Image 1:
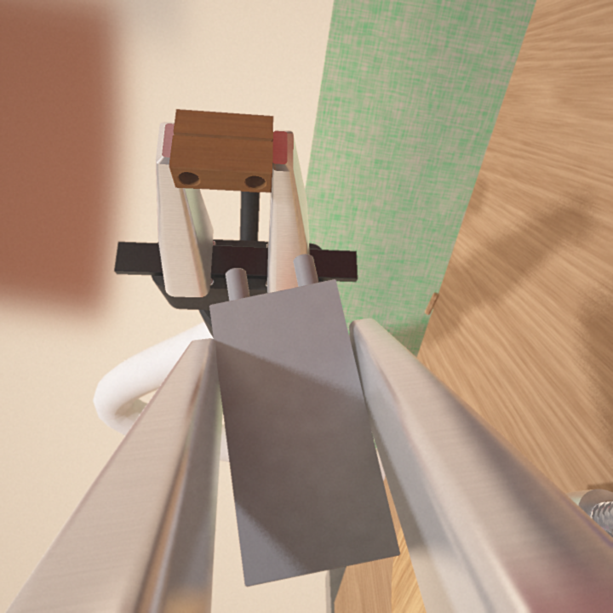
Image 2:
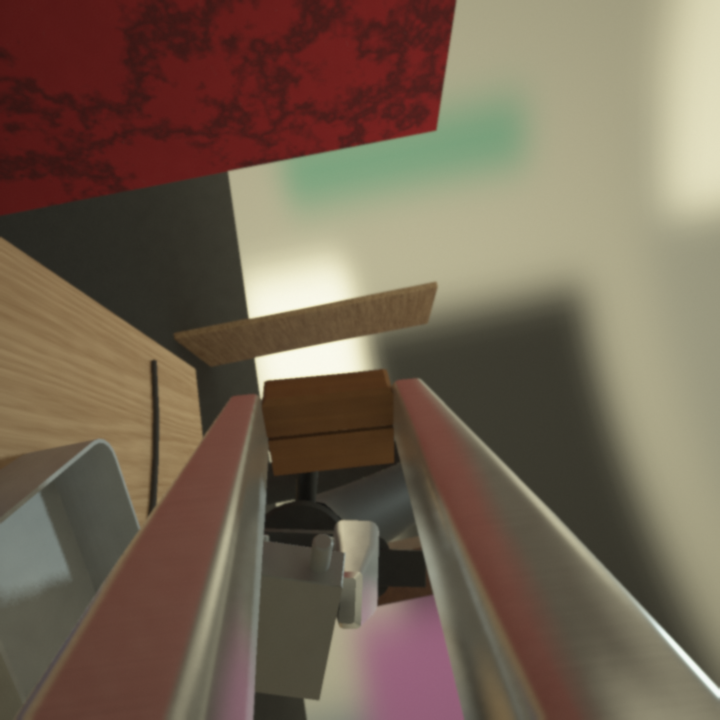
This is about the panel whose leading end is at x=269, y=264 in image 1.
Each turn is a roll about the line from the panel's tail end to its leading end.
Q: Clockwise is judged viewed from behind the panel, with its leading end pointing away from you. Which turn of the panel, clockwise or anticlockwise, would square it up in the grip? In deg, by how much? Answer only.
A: 5 degrees clockwise
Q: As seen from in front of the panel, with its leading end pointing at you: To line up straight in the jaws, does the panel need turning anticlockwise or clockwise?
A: anticlockwise
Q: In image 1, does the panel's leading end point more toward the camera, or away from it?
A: away
